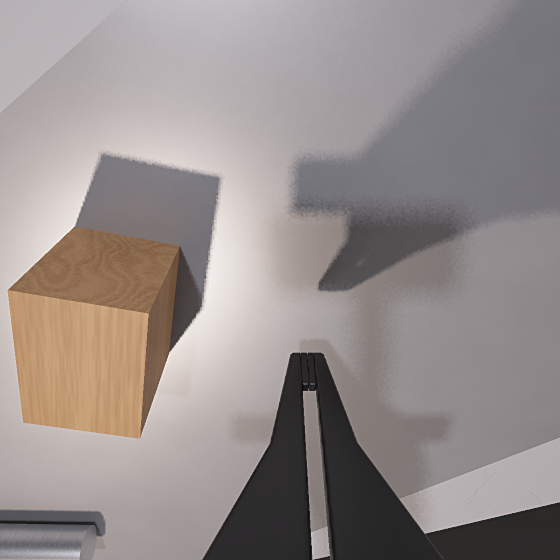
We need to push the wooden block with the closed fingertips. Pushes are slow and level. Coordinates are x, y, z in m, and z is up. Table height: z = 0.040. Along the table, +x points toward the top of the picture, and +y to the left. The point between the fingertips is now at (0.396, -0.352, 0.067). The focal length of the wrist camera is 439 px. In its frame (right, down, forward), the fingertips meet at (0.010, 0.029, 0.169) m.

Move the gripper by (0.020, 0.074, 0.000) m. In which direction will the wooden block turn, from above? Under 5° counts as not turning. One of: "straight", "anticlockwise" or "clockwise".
anticlockwise

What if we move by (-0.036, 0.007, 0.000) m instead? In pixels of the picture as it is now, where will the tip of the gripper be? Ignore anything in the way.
(288, 421)

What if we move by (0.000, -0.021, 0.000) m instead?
(360, 355)

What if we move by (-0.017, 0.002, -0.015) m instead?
(298, 363)

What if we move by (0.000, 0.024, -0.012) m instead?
(245, 336)
